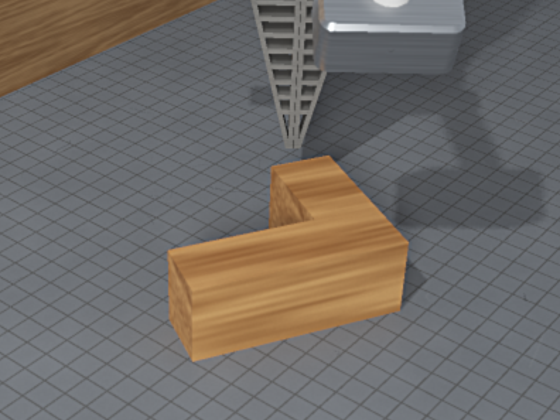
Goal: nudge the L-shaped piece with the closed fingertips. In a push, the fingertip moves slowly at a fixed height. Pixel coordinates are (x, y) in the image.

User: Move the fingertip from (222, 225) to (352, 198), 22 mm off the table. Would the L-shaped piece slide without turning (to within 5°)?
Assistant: No
